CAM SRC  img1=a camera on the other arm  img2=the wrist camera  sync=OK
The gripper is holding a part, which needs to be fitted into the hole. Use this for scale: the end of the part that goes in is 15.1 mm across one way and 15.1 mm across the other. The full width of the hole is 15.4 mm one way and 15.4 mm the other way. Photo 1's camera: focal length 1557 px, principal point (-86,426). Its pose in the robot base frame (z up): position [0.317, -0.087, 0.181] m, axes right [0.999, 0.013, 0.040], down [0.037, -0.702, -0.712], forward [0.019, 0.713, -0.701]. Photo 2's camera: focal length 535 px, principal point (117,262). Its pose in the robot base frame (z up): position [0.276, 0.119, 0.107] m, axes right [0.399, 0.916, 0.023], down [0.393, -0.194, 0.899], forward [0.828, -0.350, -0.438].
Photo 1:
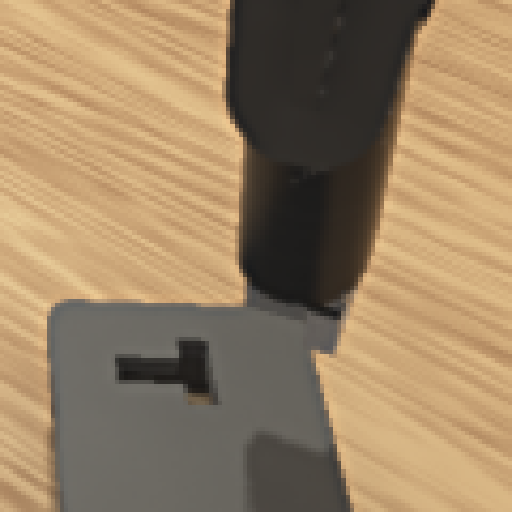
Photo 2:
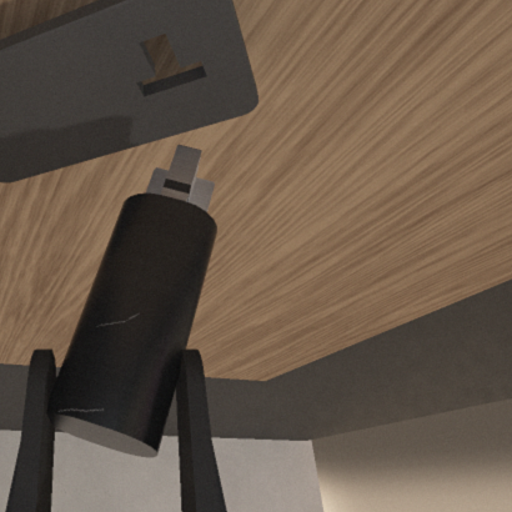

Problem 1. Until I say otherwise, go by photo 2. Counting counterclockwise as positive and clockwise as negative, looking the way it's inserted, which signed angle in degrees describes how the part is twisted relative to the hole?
-24°

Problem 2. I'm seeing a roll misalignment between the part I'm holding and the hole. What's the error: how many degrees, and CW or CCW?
24° CW

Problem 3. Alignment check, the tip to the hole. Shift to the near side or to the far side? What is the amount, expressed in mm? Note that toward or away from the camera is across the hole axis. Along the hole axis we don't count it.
17.4 mm to the near side

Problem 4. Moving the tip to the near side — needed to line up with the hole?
yes

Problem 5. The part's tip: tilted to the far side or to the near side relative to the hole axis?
far side

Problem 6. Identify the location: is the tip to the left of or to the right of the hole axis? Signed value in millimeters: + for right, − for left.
2.9

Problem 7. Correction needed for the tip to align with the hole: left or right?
left

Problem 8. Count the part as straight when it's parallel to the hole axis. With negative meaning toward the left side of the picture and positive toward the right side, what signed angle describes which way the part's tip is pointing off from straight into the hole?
+18°
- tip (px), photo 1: (298,304)
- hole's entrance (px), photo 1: (165,370)
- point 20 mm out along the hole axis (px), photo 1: (185,272)
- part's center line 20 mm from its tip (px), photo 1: (308,225)
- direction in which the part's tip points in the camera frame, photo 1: [0.14, 0.48, 0.86]
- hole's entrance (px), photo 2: (164,63)
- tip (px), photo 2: (186,167)
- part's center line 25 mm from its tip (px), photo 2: (157,254)
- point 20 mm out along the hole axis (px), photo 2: (170,135)
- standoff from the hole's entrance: 15.9 mm
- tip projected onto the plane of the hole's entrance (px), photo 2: (181,115)
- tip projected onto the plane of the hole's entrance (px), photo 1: (276,381)
